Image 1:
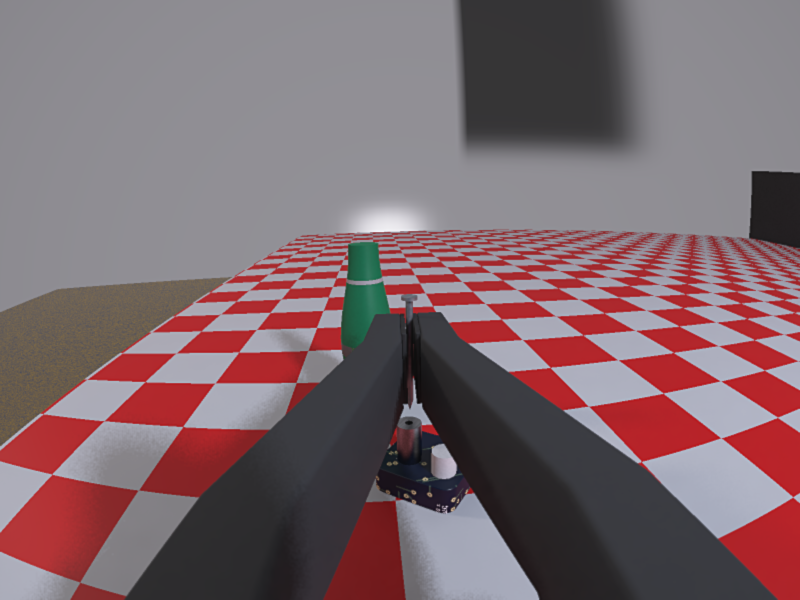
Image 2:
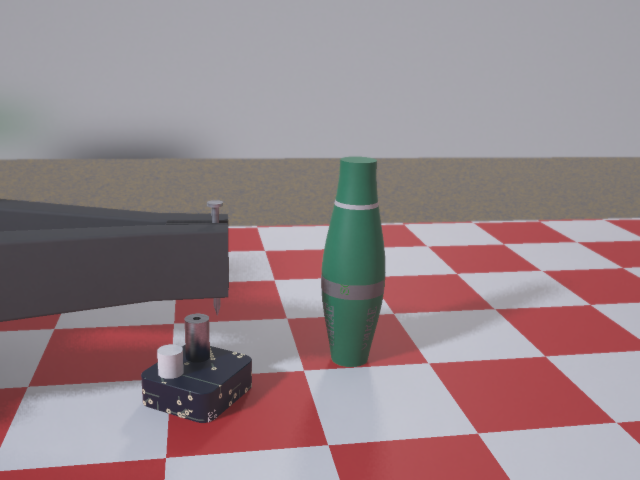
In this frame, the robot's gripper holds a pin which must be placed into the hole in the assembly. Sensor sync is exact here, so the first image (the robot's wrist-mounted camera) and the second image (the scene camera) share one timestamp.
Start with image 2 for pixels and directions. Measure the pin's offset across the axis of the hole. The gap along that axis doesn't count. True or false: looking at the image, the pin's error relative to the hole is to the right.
True
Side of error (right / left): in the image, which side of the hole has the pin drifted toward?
Right
